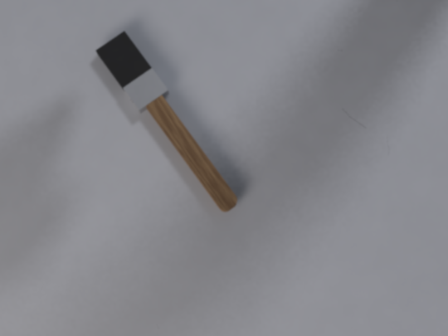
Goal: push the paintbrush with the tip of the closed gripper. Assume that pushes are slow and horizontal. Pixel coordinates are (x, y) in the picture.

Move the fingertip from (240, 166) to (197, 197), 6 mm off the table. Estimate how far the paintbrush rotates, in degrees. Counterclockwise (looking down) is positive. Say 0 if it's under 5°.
-16
